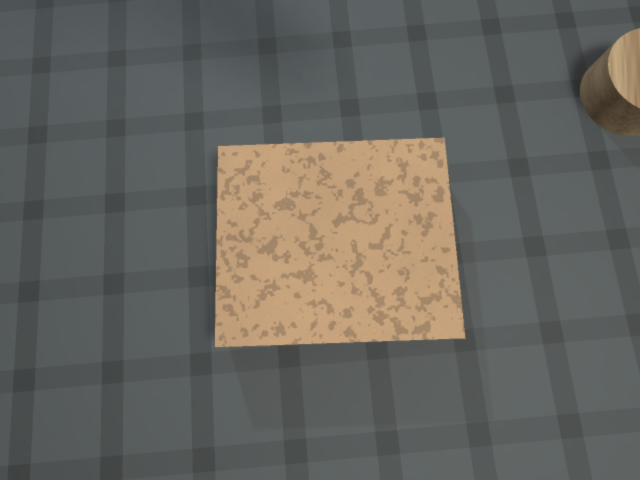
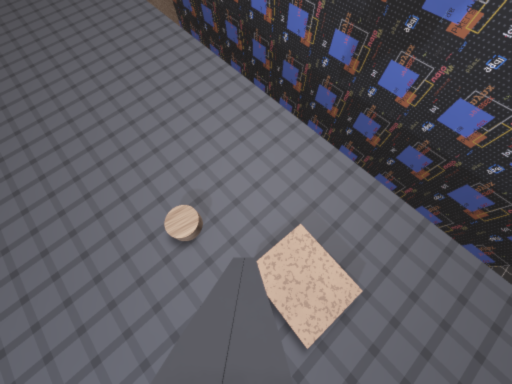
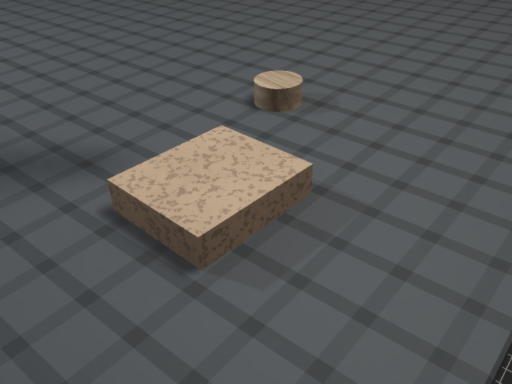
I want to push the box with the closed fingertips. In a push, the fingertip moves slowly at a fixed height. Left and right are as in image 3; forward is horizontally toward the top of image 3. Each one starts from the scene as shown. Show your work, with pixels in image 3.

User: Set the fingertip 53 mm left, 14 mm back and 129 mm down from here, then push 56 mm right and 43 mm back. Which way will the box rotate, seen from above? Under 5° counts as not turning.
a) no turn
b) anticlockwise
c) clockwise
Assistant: Center of mass: [213, 187]
Path: [135, 151] to [211, 184]
Looking along the push, its line passes 1 mm right of the center of mass.
That leaves almost no lever to turn it.
Answer: a

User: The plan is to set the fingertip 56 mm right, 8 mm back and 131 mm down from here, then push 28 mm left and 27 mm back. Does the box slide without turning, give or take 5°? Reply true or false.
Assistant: Center of mass: [213, 187]
Path: [291, 146] to [251, 167]
Looking along the push, its line passes 1 mm left of the center of mass.
That leaves almost no lever to turn it.
Answer: true

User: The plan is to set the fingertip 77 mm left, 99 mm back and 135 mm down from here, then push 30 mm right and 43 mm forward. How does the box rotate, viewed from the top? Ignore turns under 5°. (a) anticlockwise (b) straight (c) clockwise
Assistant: Center of mass: [213, 187]
Path: [63, 236] to [133, 192]
Looking along the push, its line passes 41 mm left of the center of mass.
Pushing on the left turns it clockwise.
Answer: c
